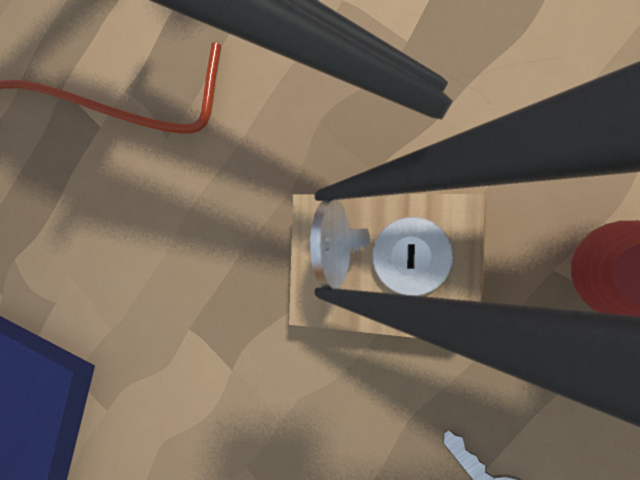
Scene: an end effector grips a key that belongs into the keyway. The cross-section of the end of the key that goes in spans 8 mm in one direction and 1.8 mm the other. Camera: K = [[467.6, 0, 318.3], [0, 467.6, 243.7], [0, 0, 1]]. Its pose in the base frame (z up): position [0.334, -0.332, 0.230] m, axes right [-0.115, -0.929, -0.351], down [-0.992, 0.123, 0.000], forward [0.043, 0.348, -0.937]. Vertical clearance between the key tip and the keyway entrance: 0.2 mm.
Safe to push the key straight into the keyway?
Not yet. Tilt the key's back end 3° toward the top of the picture, pivoting on its tip. Move the key 15.6 mm to the right and 6.1 mm toward the bottom of the picture. Then push it straight in.
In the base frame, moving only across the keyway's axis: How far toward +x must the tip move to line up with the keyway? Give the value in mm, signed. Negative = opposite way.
-8.0
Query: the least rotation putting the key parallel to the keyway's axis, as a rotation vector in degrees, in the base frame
[2, 3, 0]
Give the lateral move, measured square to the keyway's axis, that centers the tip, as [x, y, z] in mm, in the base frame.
[-8.0, -14.7, 0.0]
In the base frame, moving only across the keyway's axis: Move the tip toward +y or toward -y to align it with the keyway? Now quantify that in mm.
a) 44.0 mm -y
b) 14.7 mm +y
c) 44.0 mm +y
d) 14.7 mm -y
d
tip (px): (367, 239)
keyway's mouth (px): (411, 256)
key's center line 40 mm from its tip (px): (328, 244)
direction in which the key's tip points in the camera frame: [0.37, -0.05, 0.93]
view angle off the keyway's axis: 9°
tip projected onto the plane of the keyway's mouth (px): (367, 239)
